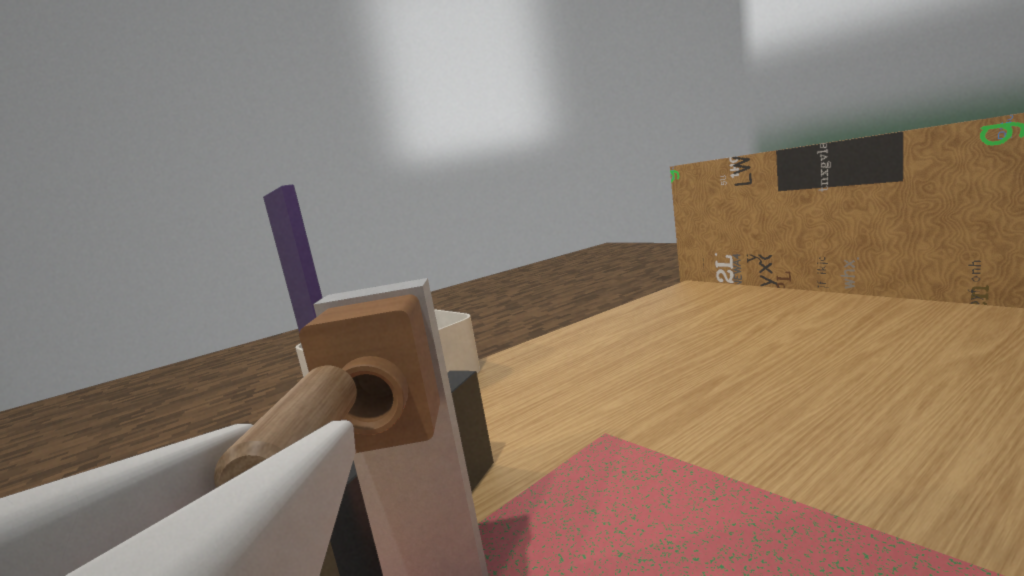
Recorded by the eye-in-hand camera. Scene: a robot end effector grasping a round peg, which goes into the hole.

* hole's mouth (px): (365, 400)
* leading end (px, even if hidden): (330, 389)
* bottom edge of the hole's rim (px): (367, 424)
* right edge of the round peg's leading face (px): (351, 388)
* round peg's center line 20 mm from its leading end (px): (308, 416)
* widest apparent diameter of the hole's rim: 53 px
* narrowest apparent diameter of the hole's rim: 48 px
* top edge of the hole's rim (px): (364, 376)
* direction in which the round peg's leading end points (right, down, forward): [-0.07, -0.15, 0.99]
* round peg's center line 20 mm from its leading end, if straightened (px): (306, 420)
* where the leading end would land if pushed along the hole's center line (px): (335, 382)
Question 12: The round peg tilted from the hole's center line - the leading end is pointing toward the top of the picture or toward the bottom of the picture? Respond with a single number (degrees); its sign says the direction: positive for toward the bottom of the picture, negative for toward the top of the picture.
+3
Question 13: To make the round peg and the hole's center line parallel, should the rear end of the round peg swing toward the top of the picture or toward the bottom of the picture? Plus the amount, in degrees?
3° down
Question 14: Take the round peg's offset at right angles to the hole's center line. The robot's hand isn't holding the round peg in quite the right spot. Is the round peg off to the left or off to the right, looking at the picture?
It's off to the left.
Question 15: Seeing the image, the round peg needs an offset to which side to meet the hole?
The right
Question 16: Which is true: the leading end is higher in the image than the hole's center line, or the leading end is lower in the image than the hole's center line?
higher
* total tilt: 3°
